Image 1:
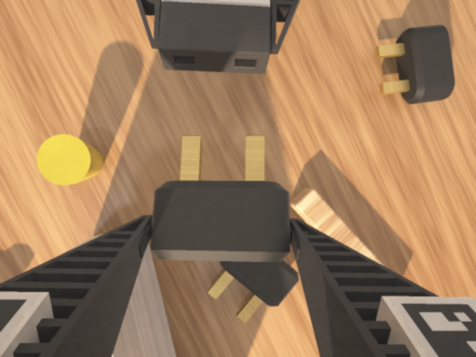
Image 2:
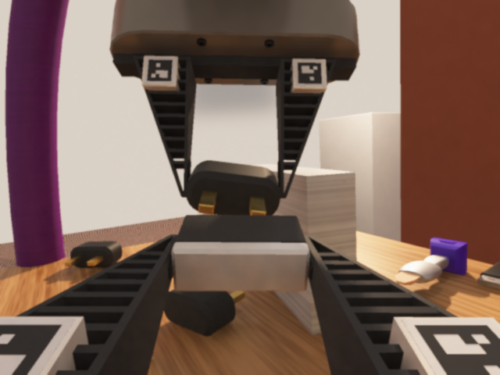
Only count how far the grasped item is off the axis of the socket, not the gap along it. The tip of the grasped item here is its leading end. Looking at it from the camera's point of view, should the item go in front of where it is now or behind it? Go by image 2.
front
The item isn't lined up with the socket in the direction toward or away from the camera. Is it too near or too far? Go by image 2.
Too far
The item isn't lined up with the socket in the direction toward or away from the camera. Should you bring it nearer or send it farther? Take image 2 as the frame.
Nearer
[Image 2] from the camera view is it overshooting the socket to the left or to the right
to the left
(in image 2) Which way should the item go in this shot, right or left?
It should go right.
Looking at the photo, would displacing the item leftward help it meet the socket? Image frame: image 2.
No
